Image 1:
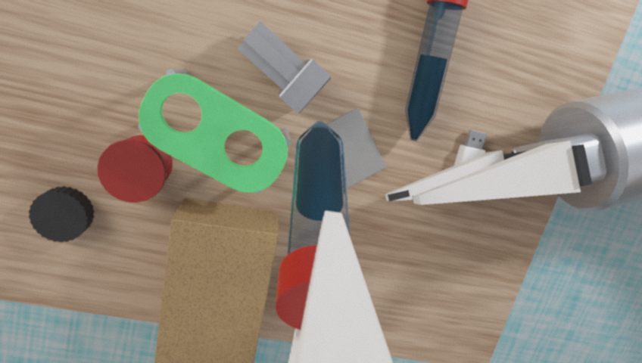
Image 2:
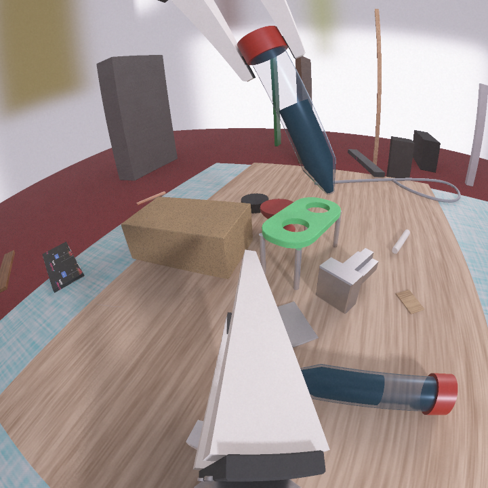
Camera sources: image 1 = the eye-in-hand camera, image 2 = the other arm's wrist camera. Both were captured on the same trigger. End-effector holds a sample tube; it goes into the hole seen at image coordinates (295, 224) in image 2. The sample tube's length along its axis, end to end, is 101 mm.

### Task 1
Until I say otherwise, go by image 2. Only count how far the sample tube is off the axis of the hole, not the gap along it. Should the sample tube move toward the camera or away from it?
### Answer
away

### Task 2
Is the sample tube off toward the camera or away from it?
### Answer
toward

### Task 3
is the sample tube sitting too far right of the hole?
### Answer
yes

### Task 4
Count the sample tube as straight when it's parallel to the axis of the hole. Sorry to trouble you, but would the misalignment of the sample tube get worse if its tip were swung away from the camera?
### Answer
No

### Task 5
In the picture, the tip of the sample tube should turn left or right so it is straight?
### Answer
left

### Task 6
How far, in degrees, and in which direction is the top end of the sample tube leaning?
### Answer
23.4° to the left

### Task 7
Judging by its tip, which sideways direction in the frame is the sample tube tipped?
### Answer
Right
